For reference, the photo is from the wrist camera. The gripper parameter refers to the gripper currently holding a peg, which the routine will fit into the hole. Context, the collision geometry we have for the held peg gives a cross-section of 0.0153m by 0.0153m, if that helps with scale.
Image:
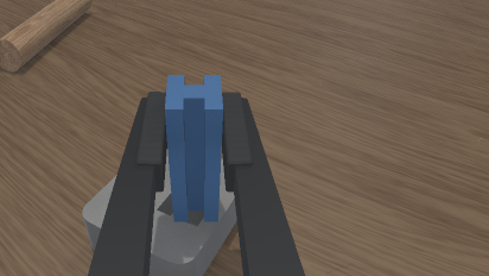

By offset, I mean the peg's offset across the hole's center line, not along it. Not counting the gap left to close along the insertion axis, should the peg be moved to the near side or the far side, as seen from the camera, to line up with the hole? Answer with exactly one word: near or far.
far
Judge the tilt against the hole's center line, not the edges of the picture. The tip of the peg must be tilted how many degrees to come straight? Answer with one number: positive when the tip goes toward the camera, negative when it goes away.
+7°
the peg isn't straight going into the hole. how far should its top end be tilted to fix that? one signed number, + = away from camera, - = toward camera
+7°
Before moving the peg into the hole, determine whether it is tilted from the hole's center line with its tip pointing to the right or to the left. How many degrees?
right, 1 degree
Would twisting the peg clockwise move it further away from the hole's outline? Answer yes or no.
No
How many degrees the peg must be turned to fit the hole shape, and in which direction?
28° clockwise
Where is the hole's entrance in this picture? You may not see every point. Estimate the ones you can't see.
x=187, y=203
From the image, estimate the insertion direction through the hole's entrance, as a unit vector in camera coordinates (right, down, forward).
[-0.04, 0.91, 0.41]
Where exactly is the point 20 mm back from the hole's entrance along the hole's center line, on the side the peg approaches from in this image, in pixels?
x=186, y=163
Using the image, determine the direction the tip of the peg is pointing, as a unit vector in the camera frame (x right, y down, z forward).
[-0.04, 0.86, 0.52]
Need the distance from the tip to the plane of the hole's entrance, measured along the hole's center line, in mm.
1.2 mm
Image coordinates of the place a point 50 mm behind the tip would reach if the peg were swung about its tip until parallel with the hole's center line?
x=195, y=85
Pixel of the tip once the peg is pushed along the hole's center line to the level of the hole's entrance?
x=195, y=206
